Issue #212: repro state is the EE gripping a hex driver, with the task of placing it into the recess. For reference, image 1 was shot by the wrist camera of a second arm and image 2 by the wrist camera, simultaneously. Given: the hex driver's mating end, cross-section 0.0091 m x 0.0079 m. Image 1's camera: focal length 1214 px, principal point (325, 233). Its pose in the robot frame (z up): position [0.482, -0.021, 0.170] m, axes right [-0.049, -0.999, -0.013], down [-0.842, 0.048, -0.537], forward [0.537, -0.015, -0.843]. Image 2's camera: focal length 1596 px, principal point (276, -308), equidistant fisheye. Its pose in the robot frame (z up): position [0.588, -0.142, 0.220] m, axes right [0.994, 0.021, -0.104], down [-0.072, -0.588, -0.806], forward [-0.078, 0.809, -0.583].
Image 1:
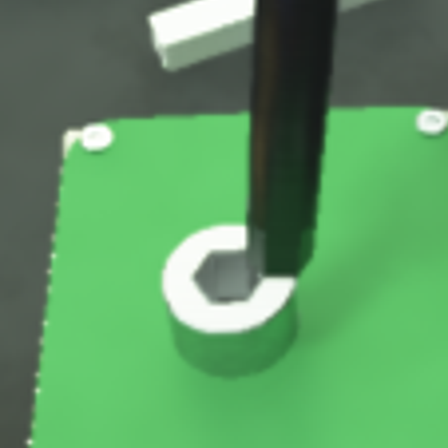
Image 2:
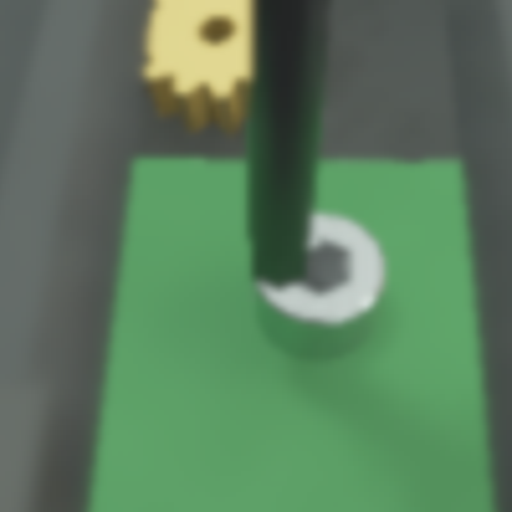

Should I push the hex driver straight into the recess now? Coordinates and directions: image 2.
Not yet. Swing the hex driver's back end 5.1 degrees to the far side, pivoting on its tip. Move the hex driver 5.9 mm right and 7.7 mm to the far side. Then slide it straight in.
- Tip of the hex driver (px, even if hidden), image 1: (279, 258)
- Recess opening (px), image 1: (228, 276)
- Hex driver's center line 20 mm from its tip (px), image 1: (286, 154)
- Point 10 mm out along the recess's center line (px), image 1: (222, 232)
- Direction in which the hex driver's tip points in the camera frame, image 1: [-0.07, 0.64, 0.76]
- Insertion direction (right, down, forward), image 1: [0.02, 0.62, 0.78]
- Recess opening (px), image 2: (319, 266)
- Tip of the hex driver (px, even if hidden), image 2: (278, 266)
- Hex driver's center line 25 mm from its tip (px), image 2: (282, 173)
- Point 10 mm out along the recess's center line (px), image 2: (320, 228)
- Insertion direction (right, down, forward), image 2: [0.00, 0.81, 0.59]
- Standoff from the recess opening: 11.4 mm
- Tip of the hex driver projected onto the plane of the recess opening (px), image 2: (278, 308)
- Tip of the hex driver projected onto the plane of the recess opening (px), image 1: (283, 307)
